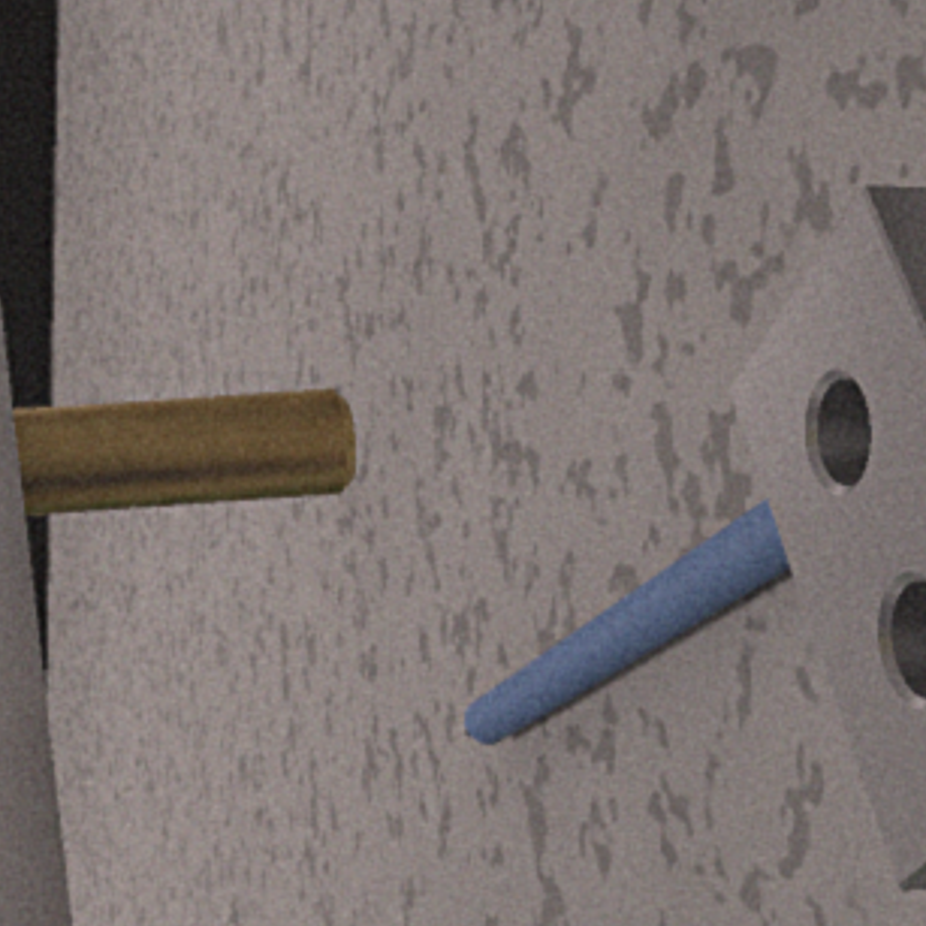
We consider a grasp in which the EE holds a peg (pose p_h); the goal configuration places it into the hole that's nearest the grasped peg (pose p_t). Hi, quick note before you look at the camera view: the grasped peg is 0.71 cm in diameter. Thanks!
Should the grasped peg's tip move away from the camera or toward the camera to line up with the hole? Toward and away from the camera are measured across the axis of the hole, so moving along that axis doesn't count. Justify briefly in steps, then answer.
Tip at (348, 440), hole at (836, 431)
Gap along the axis ≈ 35.1 mm
Pushed straight in, it lands at (845, 445)
Its miss has a component of 8.3 px toward the camera
Scale that way ≈ 7.67 px/mm
Offset = 8.3 / 7.67 = 1.1 mm
Final answer: Away
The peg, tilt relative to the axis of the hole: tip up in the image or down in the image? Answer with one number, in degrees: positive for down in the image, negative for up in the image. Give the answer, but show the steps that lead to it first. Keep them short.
Tip at (348, 440)
20 mm back along its center line: (49, 460)
If it were straight, that would be at (50, 436)
The difference has a component of 24.3 px down in the image
At about 15.22 px/mm, that's 24.3 / 15.22 = 1.6 mm
Its rear end leans asin(1.6 / 20) = 5° that way, so its tip points up in the image
Final answer: -5
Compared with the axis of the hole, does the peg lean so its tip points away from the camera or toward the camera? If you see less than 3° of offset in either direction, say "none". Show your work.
If it were straight, the peg would be seen about 75° from end-on
It's seen about 80° from end-on
Its rear end leans 80 - 75 = 5° away from the camera, so its tip points toward the camera
Final answer: Toward
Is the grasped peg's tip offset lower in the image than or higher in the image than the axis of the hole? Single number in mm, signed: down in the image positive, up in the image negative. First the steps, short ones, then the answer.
Tip at (348, 440), hole at (836, 431)
Gap along the axis ≈ 35.1 mm
Pushed straight in, it lands at (845, 445)
Its miss has a component of 14.1 px down in the image
Scale that way ≈ 14.46 px/mm
Offset = 14.1 / 14.46 = 1.0 mm
Final answer: 1.0
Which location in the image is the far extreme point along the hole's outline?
(809, 431)
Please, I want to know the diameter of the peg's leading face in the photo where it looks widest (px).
81 px
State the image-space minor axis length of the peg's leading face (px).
14 px
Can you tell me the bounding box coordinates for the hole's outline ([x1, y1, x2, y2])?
[808, 377, 866, 485]
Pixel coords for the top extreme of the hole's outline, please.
(835, 377)
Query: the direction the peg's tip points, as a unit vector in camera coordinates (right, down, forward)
[1.00, -0.06, 0.04]
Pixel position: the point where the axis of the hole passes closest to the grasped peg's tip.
(344, 425)
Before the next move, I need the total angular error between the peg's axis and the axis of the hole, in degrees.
6°
